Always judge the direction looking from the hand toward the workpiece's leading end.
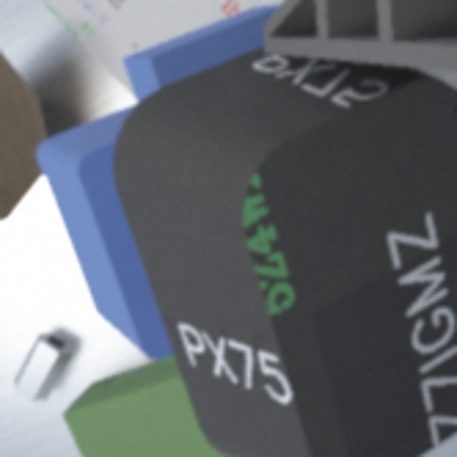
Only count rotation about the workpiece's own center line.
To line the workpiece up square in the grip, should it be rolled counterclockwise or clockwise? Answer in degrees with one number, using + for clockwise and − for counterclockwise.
15.6
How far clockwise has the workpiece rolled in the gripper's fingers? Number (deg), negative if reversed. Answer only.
-15.6
